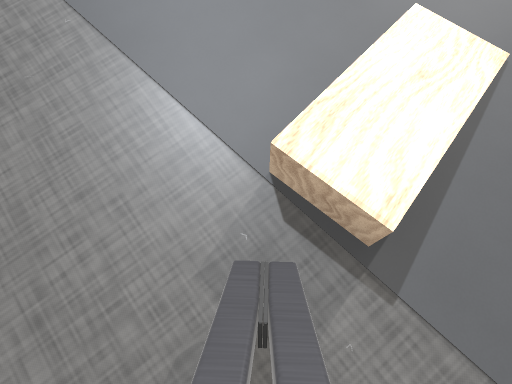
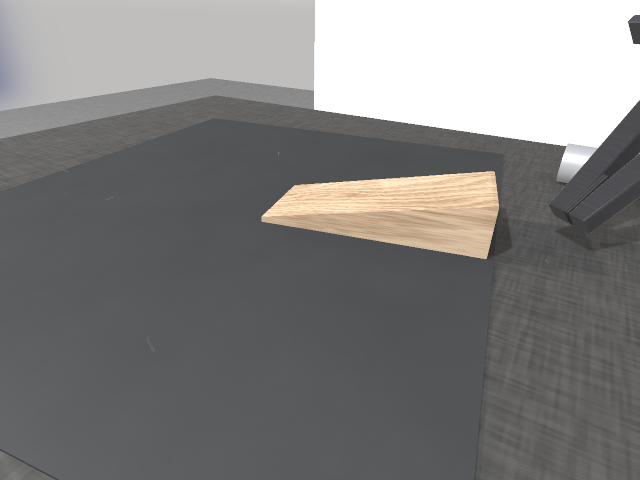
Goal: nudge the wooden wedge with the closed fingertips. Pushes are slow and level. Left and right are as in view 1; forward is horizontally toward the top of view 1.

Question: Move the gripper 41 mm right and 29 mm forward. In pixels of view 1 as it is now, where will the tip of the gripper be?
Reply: [375, 191]

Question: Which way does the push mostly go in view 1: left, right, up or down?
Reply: right

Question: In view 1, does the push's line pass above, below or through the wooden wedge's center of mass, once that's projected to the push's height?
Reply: Below it

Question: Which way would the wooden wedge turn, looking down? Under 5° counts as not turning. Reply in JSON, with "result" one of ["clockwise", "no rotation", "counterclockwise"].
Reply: {"result": "counterclockwise"}

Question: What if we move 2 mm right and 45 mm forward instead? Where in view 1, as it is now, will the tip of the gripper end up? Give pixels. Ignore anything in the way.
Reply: [268, 153]

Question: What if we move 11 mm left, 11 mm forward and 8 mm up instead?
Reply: [232, 237]

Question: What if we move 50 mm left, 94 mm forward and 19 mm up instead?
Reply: [130, 17]

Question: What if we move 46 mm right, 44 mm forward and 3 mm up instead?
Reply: [386, 152]
